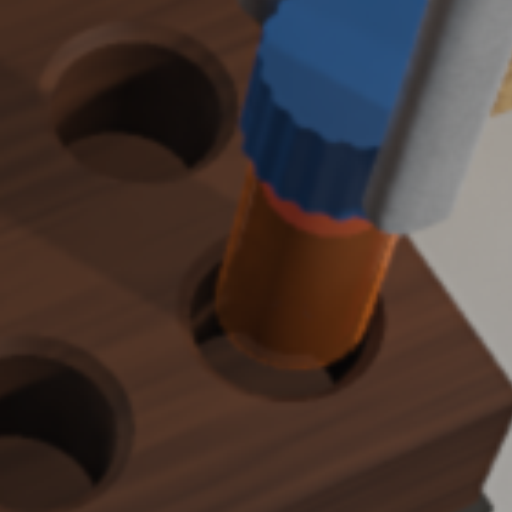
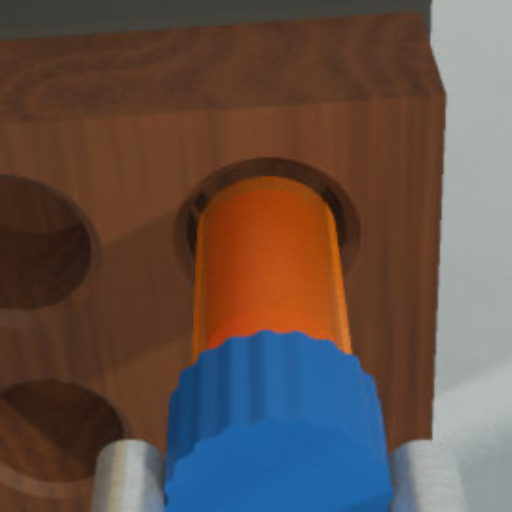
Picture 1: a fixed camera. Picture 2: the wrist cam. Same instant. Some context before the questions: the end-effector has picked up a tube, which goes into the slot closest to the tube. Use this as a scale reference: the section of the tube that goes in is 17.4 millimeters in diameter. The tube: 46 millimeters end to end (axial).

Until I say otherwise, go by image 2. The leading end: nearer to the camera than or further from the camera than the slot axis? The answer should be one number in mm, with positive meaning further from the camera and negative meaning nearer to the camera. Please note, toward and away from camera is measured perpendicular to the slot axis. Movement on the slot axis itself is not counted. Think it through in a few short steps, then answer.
Image 2: leading end at (266, 232), slot at (266, 239)
Image 1: leading end at (290, 308), slot at (280, 313)
Let g be the gap along the axis, d the offset away from image 2's camera, and s the offset to the right in image 2
s ≈ 0.0 mm
In image 2 it looks -0.9 mm out along the axis: 0.56 g + 0.83 d = -0.9
In image 1 it looks 0.8 mm out along the axis: 0.56 g - 0.57 d - 0.6 s = 0.8
Solving: g = 0.2 mm, d = -1.2 mm
Final answer: -1.2
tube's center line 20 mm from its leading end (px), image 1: (320, 208)
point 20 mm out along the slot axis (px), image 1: (310, 213)
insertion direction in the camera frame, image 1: [0.02, 0.43, 0.90]
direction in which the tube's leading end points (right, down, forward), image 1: [0.02, 0.43, 0.90]
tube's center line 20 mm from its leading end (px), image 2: (270, 330)
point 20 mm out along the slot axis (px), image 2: (271, 338)
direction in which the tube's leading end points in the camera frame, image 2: [0.00, -0.61, 0.79]
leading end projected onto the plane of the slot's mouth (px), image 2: (266, 231)
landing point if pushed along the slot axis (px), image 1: (290, 309)
